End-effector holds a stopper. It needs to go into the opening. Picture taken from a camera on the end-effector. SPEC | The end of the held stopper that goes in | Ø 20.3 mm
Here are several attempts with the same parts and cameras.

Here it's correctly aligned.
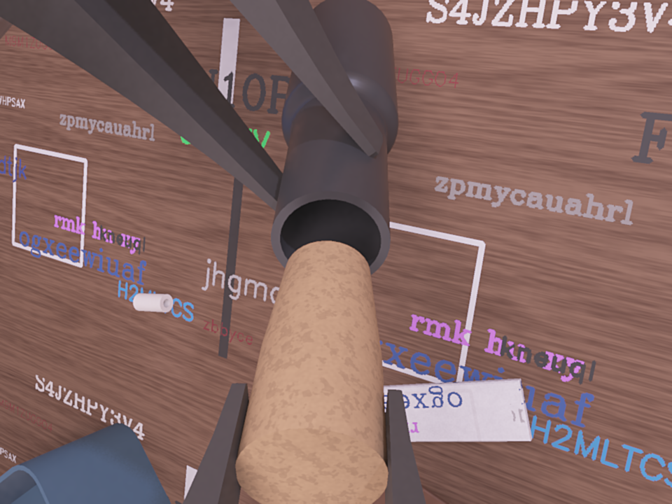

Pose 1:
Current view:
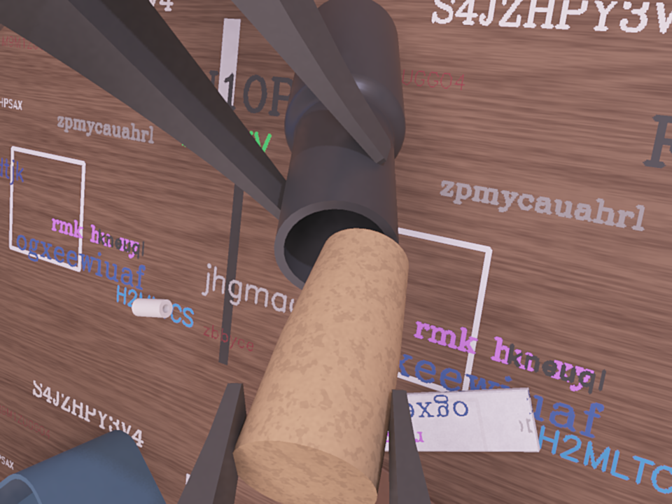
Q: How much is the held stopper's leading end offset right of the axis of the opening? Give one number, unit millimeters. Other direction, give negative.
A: 5.5
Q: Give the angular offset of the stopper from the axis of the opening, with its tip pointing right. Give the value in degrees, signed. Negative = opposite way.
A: 11
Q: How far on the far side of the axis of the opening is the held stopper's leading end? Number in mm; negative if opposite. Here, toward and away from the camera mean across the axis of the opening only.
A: -2.5
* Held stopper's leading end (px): [365, 260]

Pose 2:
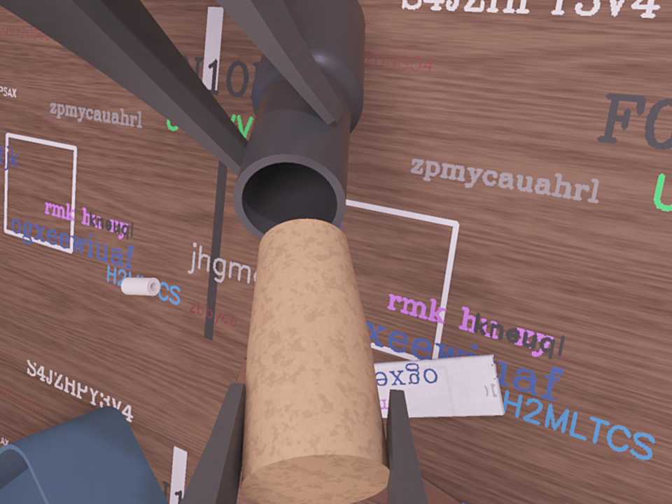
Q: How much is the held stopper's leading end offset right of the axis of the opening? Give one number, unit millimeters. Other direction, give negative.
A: 4.1
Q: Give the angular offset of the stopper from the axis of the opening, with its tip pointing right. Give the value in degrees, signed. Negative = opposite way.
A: -9
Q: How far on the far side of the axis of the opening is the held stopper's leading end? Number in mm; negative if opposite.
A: -6.0
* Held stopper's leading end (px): [303, 248]

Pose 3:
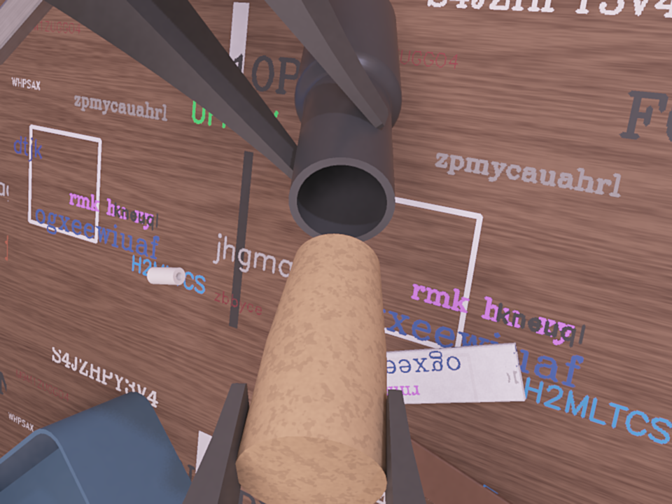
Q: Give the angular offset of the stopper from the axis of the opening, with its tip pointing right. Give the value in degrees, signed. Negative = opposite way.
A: 2
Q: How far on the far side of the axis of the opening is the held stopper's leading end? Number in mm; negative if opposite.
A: -5.7
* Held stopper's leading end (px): [336, 266]
